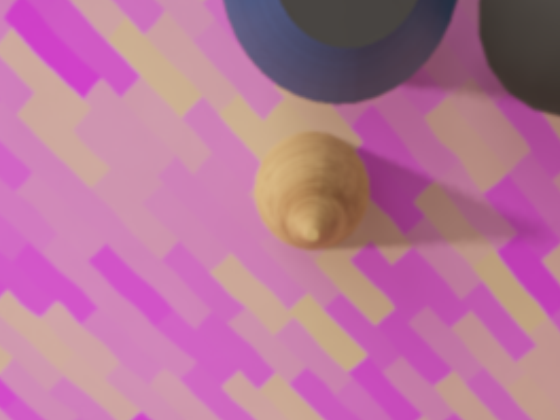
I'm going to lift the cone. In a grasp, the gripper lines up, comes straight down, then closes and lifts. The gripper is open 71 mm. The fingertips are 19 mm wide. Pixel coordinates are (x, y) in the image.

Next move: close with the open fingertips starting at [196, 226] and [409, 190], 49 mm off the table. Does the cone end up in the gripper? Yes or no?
Yes
